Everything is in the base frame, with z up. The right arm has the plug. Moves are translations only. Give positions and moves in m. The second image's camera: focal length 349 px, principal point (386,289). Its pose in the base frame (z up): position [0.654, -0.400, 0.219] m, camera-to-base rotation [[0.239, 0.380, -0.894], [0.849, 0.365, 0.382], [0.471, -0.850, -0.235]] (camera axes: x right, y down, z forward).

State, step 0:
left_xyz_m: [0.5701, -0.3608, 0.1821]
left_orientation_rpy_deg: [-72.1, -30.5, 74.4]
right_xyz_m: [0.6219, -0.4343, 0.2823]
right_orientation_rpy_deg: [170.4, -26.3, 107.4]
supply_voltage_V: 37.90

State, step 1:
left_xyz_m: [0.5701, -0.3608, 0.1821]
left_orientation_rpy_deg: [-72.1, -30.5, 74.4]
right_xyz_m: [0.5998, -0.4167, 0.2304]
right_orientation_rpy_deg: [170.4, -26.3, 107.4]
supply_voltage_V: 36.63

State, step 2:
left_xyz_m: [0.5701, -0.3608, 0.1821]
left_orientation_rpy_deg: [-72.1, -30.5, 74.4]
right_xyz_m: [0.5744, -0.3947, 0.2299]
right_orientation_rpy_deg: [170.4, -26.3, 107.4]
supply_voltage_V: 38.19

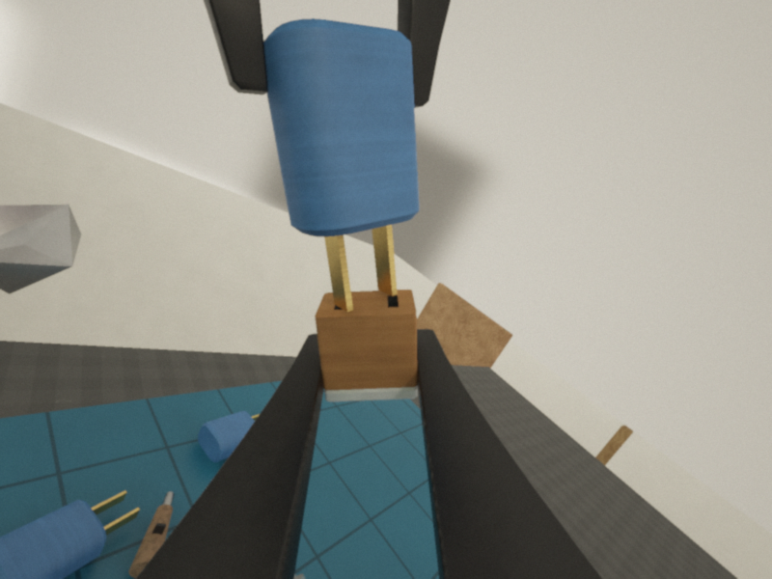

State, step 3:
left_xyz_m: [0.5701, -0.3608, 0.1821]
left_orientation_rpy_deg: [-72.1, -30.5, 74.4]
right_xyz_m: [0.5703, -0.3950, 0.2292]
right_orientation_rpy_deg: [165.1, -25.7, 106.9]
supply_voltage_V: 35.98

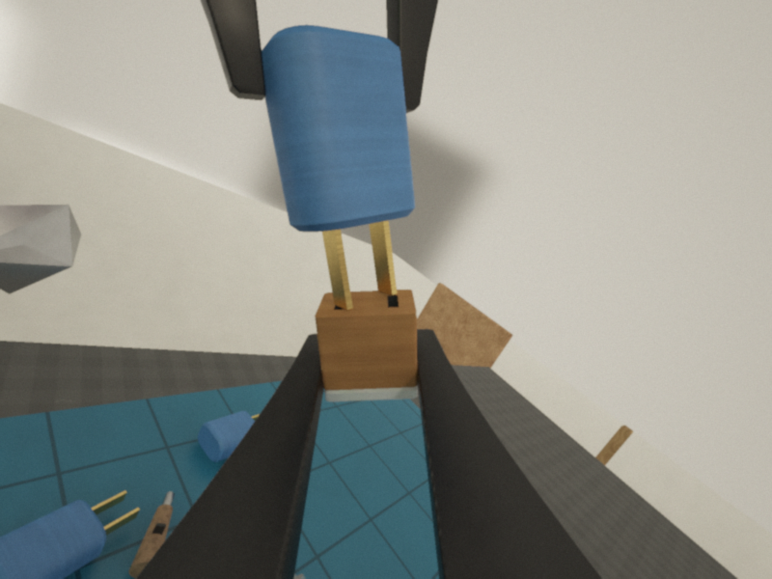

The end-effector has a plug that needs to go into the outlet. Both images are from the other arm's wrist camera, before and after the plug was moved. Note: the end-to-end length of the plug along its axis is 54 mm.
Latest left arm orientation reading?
[-72.1, -30.5, 74.4]

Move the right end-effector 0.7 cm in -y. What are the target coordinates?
[0.5703, -0.4020, 0.2292]
